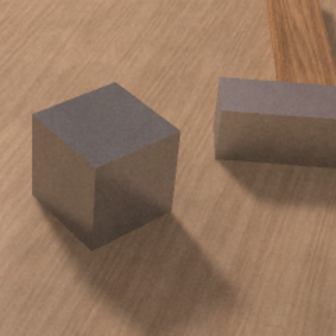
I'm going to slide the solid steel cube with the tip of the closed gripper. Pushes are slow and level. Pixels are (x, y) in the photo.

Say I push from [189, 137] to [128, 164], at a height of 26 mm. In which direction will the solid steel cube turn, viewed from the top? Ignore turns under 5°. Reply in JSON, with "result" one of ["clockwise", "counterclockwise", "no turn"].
{"result": "clockwise"}

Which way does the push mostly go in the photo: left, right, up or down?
left
